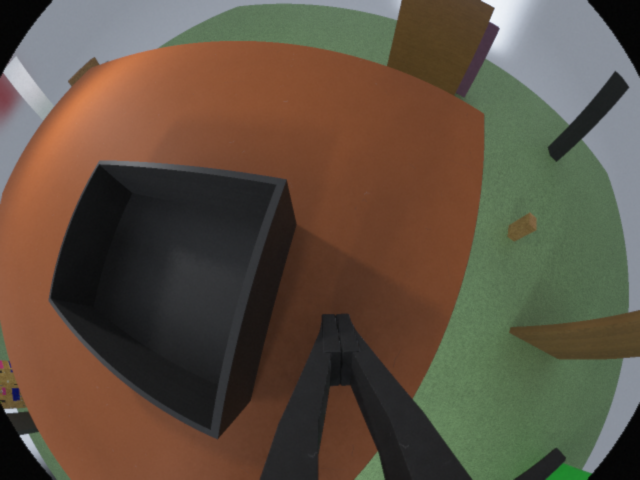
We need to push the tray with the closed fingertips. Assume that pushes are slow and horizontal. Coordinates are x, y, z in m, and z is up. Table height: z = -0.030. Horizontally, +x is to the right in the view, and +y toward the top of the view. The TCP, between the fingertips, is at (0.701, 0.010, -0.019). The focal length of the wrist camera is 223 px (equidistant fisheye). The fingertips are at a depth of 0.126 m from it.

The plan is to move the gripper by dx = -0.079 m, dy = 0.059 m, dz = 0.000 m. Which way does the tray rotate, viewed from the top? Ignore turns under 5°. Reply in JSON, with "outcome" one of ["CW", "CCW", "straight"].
{"outcome": "CCW"}

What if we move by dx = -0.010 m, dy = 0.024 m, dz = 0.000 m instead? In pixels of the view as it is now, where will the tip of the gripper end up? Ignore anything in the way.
(318, 289)

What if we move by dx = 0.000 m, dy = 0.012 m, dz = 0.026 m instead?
(338, 309)

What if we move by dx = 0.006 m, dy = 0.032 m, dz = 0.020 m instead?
(348, 271)

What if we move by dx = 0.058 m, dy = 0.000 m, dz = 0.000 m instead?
(424, 323)
